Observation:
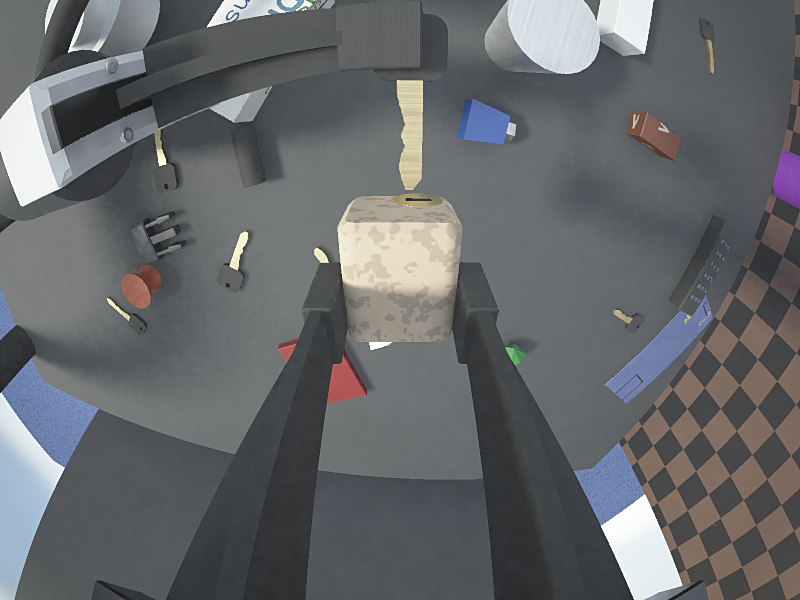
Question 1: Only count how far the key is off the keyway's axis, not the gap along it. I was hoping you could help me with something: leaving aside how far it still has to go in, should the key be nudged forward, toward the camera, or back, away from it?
forward

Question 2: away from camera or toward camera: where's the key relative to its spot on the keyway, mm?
away from camera, 6.7 mm

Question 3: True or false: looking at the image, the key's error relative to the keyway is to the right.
False

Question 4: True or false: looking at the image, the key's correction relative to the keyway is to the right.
True
